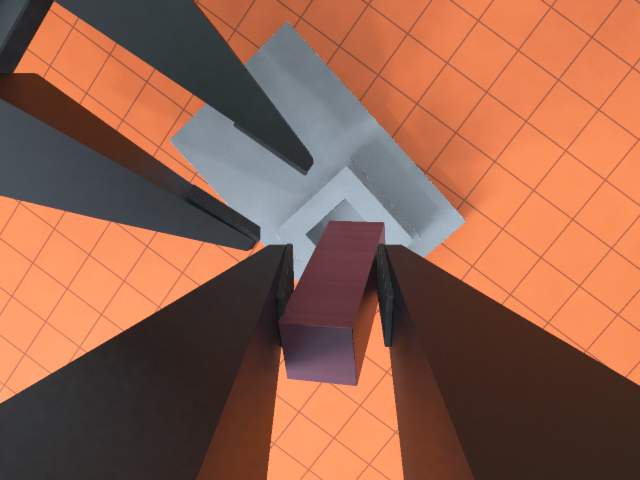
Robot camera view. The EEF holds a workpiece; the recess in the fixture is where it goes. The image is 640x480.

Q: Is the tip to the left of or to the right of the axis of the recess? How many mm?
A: right, 6.2 mm
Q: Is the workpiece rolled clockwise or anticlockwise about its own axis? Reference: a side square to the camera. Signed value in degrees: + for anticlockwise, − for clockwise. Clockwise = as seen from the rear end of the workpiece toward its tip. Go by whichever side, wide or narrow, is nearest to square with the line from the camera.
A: 21
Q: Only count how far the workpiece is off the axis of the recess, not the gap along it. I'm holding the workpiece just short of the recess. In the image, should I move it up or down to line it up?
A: down
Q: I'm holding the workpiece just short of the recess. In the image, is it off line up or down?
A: up
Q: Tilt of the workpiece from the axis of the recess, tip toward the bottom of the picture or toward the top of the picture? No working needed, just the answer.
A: up
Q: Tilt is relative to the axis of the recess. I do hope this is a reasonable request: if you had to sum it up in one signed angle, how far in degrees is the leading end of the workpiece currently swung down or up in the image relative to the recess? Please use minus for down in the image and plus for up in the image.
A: +22°
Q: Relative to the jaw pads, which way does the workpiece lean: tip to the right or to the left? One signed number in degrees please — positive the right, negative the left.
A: 13
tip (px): [358, 245]
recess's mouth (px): [343, 236]
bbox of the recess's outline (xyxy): [305, 198, 381, 274]
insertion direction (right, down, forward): [0.10, -0.13, 0.99]
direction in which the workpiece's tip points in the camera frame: [0.22, -0.49, 0.85]
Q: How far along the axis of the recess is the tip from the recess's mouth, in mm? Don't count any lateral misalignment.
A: Hard to tell from nearly end-on: roughly 15 to 33 mm. A side view would settle it.
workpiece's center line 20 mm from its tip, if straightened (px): [352, 257]
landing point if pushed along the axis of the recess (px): [363, 234]
